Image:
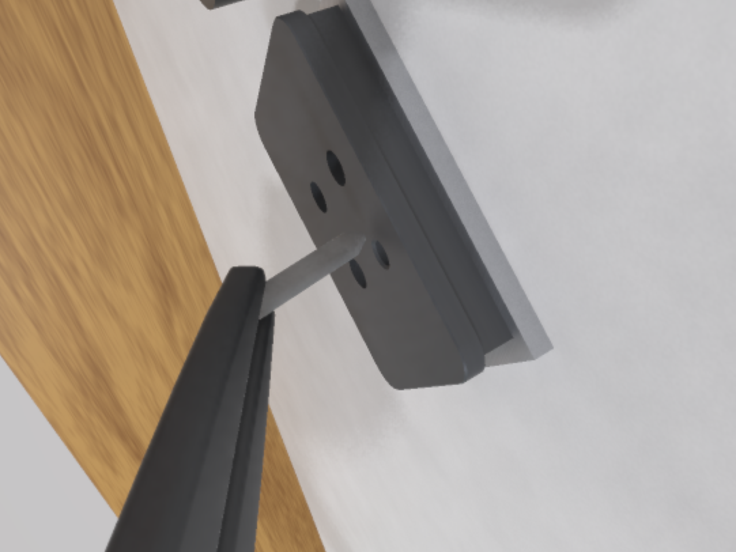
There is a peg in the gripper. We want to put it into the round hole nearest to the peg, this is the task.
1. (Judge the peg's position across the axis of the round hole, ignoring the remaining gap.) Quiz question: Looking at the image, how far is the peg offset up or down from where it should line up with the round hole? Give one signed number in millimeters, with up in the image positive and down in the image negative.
+5.1 mm
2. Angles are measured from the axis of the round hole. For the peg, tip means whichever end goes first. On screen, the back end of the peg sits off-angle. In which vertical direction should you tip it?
Up
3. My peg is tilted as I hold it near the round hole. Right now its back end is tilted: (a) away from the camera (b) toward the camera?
b
